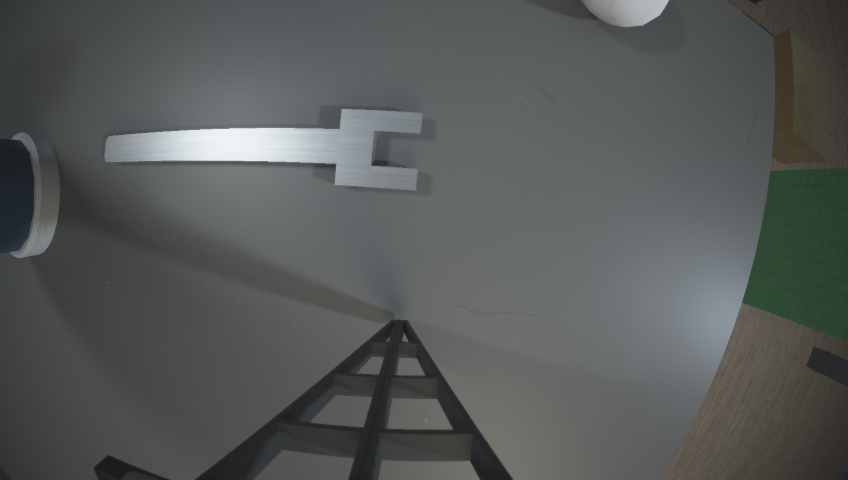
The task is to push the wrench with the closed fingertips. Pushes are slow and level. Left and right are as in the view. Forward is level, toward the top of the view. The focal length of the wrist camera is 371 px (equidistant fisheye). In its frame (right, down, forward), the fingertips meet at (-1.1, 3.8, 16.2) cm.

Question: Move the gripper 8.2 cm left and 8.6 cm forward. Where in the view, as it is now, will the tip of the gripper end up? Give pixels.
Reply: (227, 139)

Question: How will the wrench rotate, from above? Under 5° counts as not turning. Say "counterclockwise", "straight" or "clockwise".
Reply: straight
